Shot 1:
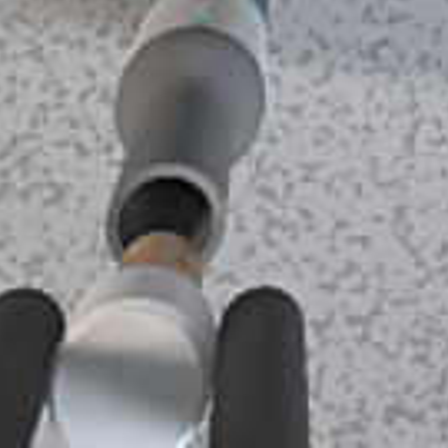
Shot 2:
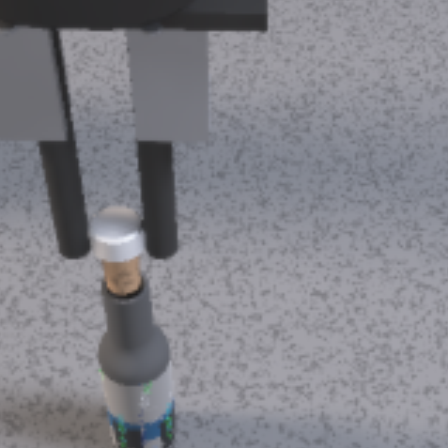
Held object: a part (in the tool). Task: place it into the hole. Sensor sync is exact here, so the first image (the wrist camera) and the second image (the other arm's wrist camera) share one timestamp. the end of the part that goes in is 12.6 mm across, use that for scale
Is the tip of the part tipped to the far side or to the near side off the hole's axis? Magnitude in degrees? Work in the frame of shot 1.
6° to the far side

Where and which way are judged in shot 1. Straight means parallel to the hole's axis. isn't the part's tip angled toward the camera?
no

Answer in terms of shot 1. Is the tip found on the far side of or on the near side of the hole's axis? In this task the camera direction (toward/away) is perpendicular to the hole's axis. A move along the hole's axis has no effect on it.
Far side

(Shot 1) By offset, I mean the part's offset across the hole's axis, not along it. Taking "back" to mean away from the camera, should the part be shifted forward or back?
forward
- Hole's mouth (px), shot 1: (165, 223)
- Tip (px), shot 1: (160, 275)
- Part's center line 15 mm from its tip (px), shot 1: (144, 333)
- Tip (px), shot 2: (123, 282)
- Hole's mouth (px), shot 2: (125, 284)
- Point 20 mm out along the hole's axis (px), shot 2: (120, 246)
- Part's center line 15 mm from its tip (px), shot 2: (119, 249)
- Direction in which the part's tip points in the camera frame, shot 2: [-0.04, 0.70, 0.71]
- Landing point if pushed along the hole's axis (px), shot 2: (125, 293)
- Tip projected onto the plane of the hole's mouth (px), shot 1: (165, 251)

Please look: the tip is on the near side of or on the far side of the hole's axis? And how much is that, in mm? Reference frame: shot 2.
3.9 mm to the near side
